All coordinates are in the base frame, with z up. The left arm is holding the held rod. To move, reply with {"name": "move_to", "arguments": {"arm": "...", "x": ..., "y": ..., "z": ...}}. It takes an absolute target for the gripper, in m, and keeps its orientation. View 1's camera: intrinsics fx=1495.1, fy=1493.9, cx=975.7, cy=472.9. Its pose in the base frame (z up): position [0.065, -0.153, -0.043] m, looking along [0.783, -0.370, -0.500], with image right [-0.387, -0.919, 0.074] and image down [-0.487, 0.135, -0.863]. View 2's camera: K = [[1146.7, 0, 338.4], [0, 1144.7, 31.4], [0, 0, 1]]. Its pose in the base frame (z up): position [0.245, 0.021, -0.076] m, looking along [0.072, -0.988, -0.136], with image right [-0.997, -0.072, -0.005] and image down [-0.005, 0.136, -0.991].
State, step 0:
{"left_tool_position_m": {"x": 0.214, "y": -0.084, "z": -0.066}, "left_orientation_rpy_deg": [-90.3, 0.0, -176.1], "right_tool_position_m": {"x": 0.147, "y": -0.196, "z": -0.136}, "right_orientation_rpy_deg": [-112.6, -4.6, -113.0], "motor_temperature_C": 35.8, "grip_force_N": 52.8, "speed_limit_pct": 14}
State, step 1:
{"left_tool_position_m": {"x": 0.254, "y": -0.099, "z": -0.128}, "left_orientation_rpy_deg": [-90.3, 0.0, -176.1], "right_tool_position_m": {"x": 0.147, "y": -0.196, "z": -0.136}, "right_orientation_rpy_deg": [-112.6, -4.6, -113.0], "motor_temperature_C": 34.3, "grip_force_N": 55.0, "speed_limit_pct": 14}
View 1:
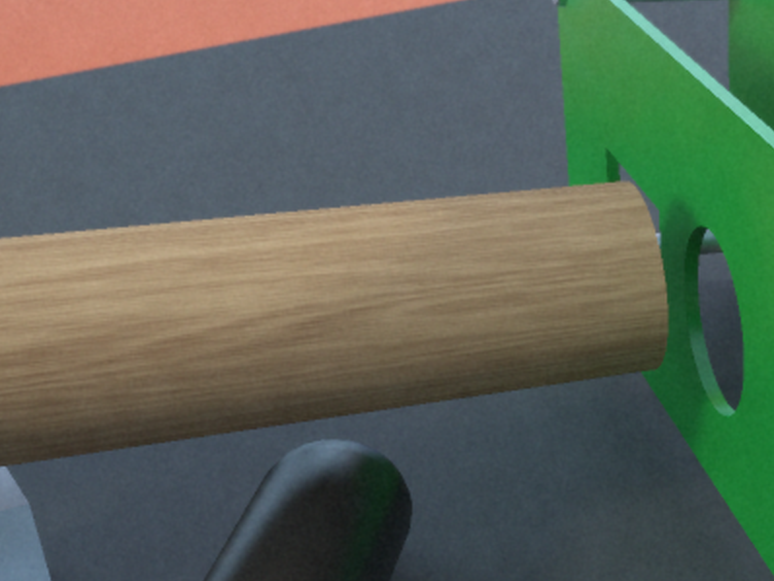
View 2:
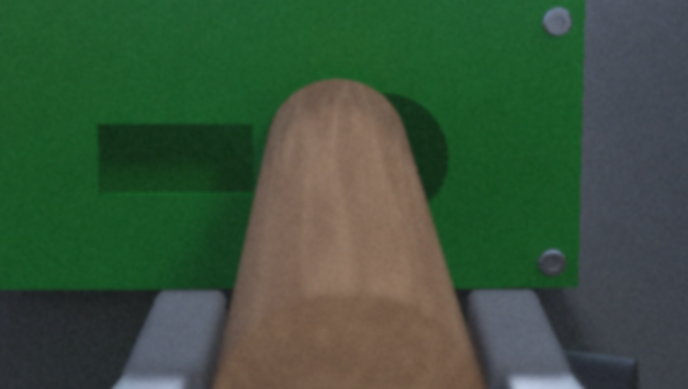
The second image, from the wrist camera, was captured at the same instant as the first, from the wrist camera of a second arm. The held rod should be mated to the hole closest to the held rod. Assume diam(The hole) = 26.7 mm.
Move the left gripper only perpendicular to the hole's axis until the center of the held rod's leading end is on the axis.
{"name": "move_to", "arguments": {"arm": "left", "x": 0.245, "y": -0.100, "z": -0.132}}
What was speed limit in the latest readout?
14%
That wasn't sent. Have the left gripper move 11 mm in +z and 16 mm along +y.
{"name": "move_to", "arguments": {"arm": "left", "x": 0.254, "y": -0.083, "z": -0.117}}
